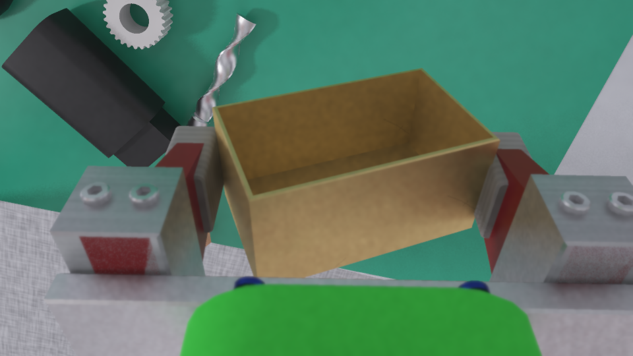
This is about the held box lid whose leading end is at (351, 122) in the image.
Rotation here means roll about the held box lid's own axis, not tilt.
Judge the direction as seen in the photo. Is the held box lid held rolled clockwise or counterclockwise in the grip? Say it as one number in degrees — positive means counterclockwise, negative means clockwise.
+22
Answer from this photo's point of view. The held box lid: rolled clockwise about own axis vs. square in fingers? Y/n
no
